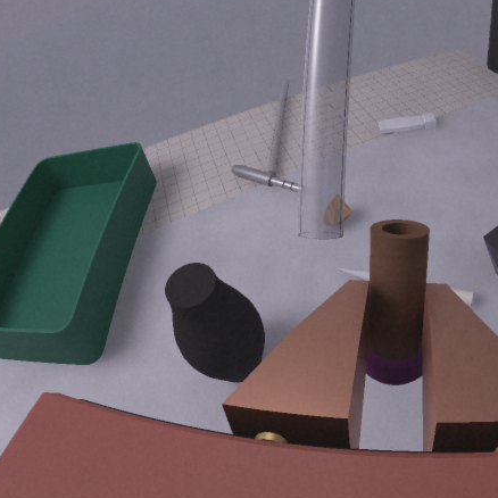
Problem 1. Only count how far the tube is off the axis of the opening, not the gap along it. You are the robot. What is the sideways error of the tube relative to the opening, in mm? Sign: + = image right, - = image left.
-14.7 mm
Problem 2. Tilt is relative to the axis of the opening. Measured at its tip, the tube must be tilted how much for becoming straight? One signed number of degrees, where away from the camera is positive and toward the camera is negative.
+11°
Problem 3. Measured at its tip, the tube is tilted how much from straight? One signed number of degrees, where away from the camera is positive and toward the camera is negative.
-11°
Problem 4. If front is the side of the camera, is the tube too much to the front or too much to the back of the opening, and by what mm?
Too much to the front, 30.3 mm.
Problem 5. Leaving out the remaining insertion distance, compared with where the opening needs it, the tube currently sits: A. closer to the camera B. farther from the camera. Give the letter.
A
